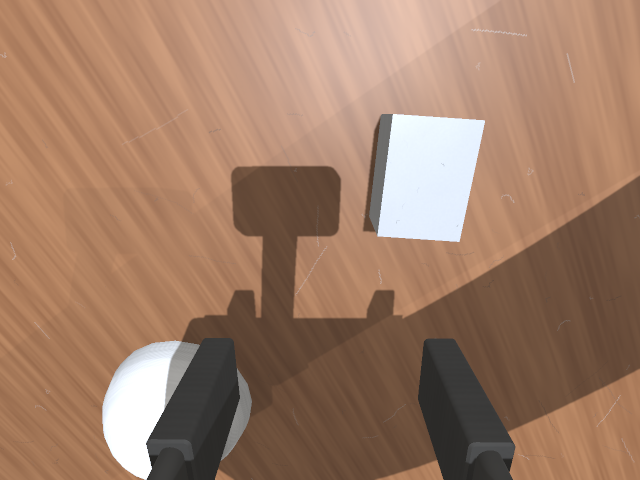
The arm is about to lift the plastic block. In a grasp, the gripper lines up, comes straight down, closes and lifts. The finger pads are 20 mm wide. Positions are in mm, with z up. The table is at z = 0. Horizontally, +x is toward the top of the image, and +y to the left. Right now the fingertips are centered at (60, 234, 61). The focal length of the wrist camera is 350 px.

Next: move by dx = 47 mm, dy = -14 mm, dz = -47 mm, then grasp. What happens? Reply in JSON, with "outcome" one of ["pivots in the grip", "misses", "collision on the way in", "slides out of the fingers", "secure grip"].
{"outcome": "collision on the way in"}

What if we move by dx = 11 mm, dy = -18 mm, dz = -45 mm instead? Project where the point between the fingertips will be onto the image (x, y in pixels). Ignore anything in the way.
(372, 273)
